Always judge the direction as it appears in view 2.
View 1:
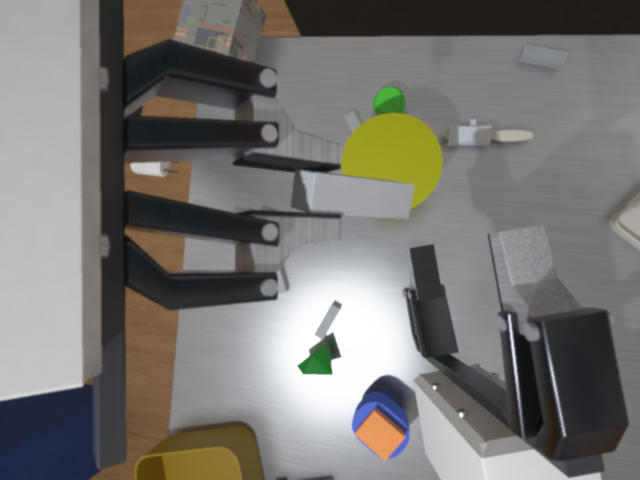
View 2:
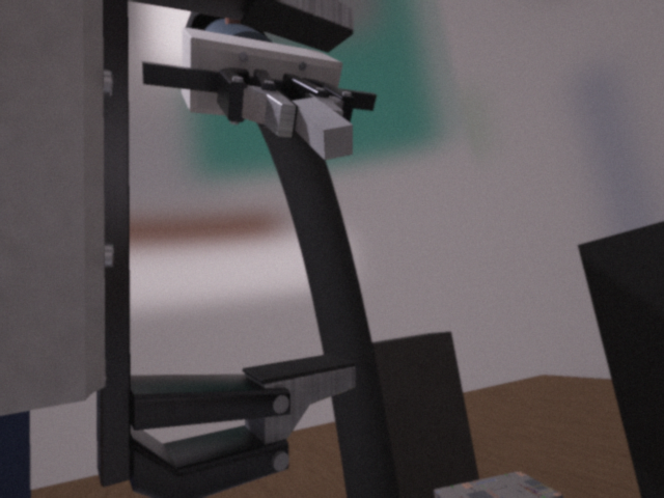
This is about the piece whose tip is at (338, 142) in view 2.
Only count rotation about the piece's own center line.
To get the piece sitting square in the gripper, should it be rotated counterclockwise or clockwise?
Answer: Clockwise
